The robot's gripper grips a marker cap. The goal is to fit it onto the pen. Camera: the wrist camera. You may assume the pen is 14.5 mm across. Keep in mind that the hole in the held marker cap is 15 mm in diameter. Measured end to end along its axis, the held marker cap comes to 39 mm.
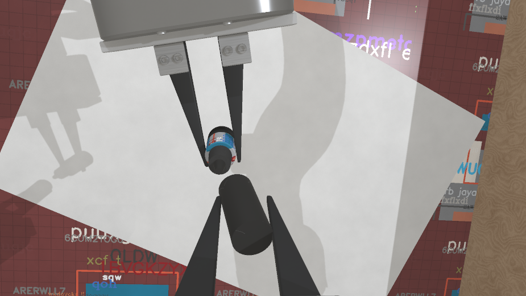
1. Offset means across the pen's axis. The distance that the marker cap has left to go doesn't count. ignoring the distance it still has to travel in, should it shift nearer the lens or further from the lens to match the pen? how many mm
further from the lens, 4.2 mm
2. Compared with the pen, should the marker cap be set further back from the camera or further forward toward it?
Further back
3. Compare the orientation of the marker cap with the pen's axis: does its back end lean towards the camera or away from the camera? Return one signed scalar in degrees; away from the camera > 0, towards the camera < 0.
-1
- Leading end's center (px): (235, 188)
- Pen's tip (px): (218, 171)
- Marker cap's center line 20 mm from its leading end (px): (243, 211)
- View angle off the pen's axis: 28 degrees
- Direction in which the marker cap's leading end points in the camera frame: [-0.21, -0.42, 0.88]
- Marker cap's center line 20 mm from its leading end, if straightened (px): (235, 212)
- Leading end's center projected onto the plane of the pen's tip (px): (235, 165)
